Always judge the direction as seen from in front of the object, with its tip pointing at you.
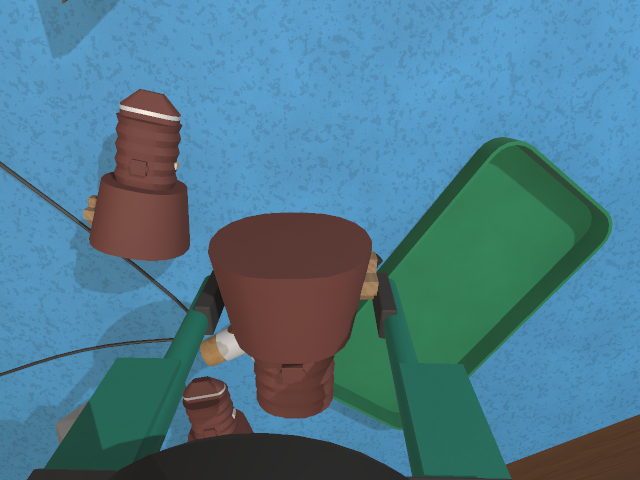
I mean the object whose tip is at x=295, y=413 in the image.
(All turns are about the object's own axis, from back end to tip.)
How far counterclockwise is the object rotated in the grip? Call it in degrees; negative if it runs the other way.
-1.8
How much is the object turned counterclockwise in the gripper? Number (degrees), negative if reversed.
-1.8
